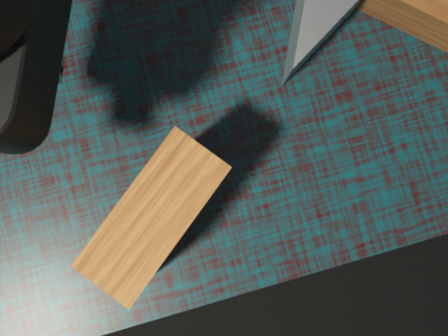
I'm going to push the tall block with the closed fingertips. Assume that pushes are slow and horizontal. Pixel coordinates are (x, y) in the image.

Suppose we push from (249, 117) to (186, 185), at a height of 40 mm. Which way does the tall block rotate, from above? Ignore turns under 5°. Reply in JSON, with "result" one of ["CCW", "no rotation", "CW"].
{"result": "no rotation"}
